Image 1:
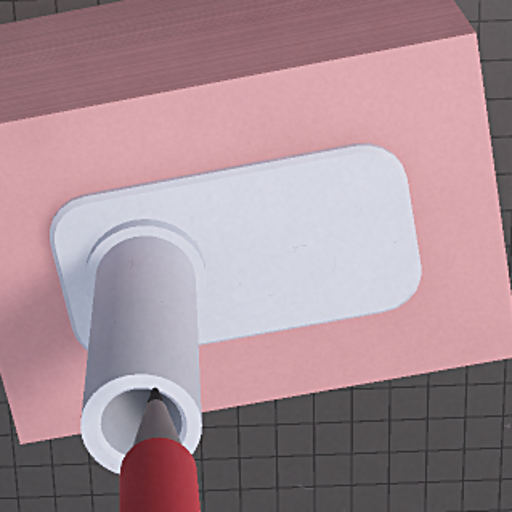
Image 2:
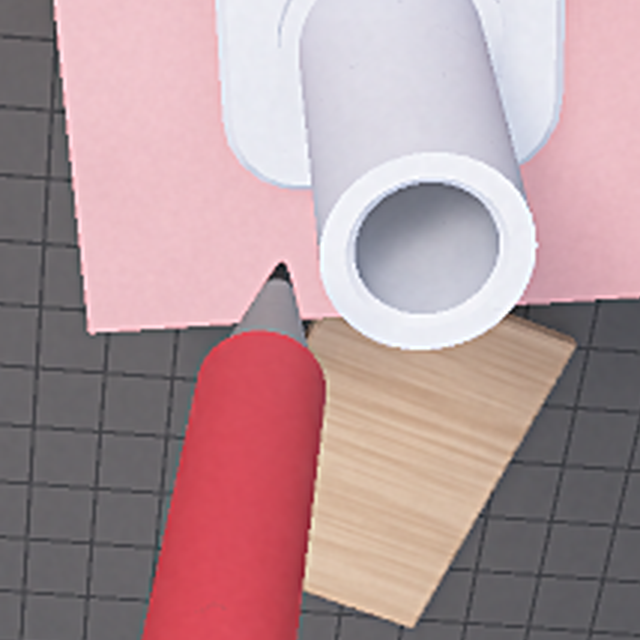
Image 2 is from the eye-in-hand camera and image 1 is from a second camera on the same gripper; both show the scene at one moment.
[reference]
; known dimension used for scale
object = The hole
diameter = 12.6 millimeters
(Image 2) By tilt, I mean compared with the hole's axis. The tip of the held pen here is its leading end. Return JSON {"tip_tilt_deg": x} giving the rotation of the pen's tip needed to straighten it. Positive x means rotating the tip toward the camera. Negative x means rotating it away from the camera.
{"tip_tilt_deg": 3}
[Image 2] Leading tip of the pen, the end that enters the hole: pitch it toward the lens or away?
Toward the lens
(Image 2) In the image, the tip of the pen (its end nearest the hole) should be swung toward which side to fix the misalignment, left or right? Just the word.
left
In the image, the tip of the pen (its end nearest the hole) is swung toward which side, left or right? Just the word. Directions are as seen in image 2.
right
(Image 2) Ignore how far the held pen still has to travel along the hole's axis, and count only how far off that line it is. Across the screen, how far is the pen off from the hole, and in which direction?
12 mm to the left
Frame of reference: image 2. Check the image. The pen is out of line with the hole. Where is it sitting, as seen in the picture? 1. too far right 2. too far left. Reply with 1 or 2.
2
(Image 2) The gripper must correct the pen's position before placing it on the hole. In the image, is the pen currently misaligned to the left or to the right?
To the left
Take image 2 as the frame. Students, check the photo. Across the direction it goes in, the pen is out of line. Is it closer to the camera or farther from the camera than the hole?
Closer
